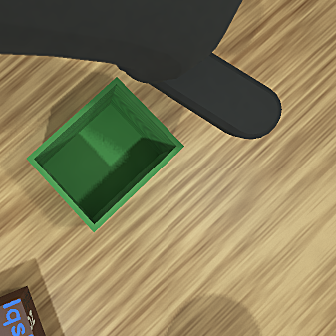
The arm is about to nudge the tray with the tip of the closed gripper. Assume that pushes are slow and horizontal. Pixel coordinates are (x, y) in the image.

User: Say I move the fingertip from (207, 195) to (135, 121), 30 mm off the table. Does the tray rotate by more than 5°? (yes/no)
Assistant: yes
